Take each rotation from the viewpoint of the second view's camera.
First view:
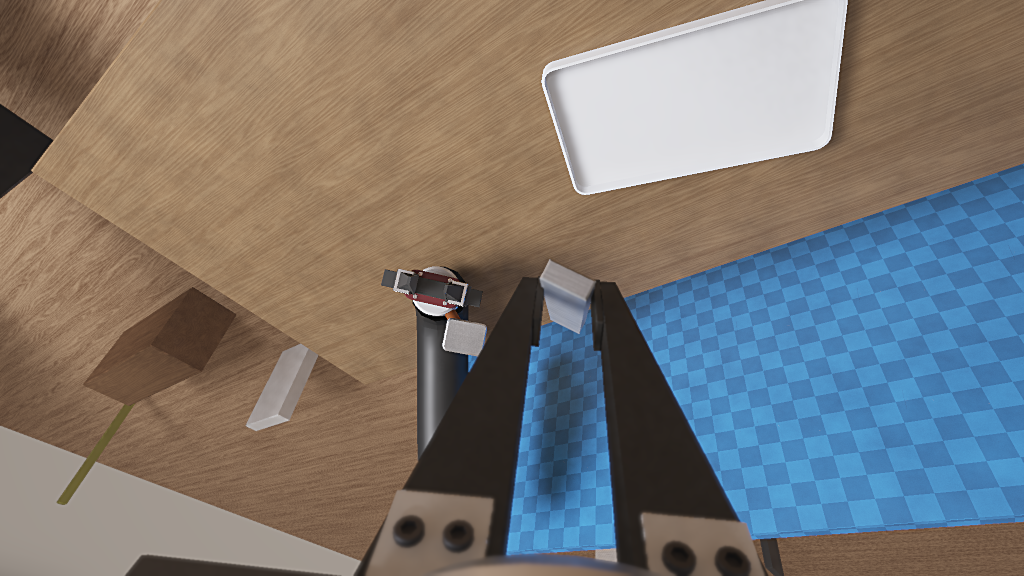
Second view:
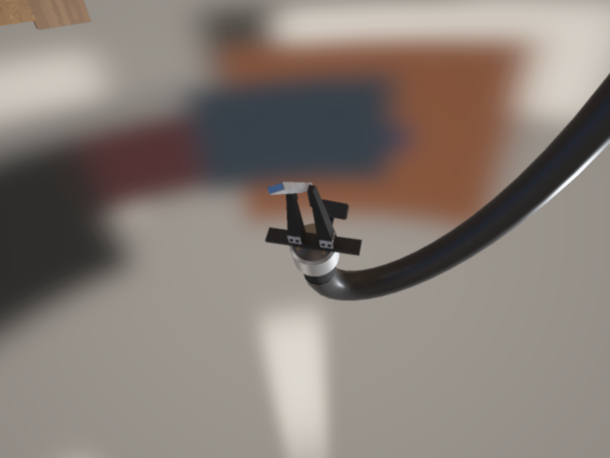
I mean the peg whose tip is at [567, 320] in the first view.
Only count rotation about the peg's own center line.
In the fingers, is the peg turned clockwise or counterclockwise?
counterclockwise

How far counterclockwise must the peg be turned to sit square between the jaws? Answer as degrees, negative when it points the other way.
-23.3
